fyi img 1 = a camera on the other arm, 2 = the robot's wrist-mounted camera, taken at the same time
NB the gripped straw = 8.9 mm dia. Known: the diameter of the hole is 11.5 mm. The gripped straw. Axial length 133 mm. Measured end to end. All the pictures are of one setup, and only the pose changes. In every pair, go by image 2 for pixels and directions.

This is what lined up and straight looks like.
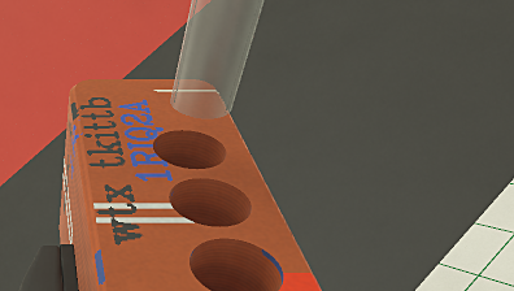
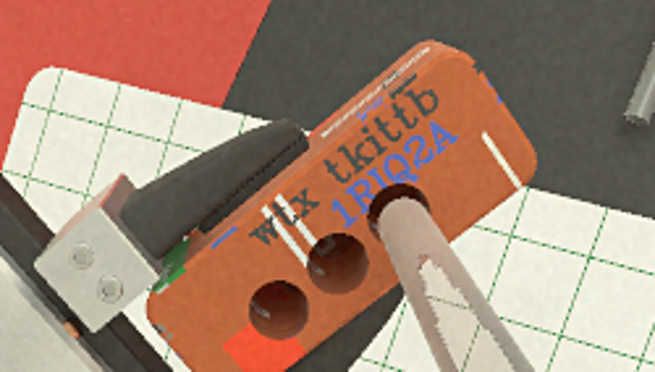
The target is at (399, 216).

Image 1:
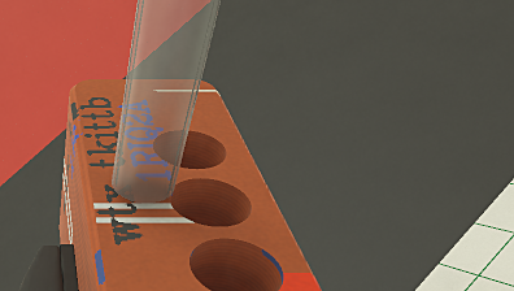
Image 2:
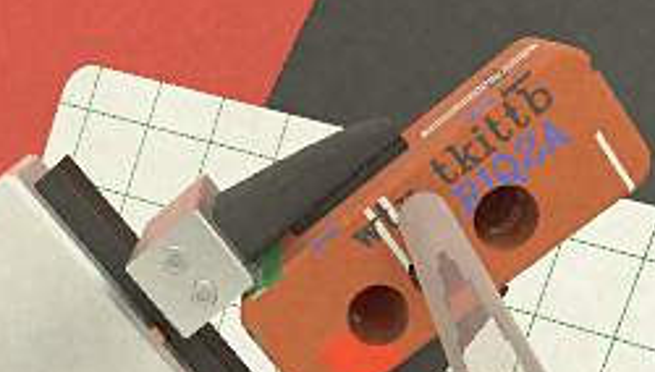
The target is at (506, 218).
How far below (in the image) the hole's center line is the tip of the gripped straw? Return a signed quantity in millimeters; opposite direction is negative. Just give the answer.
0
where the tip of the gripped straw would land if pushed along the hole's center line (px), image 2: (423, 216)

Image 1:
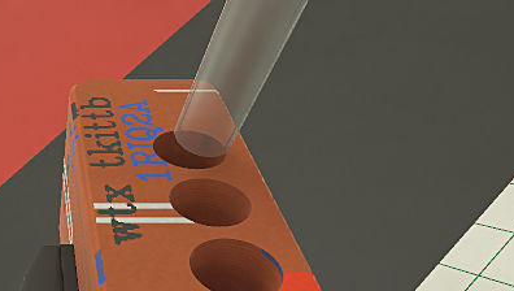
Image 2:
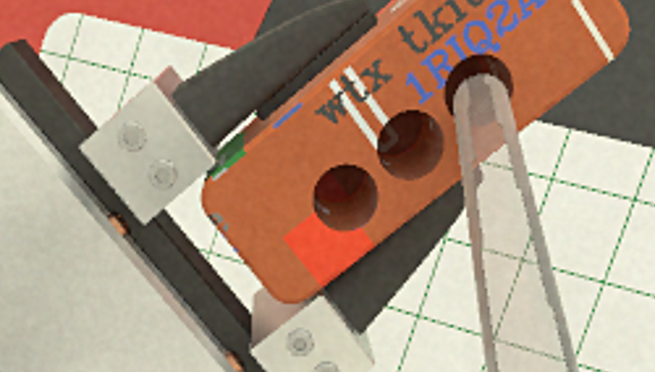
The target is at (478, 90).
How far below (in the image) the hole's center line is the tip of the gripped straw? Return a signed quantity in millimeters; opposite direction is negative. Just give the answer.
2
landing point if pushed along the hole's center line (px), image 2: (477, 101)

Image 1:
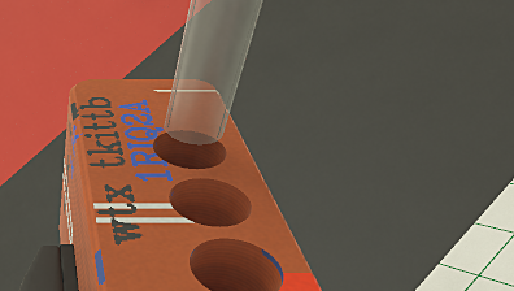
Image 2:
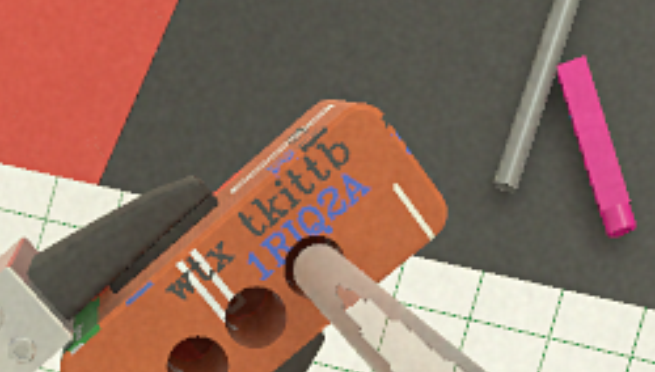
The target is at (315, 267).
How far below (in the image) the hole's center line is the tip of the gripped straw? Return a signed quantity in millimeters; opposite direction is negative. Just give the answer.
0
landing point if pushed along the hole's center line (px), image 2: (315, 266)
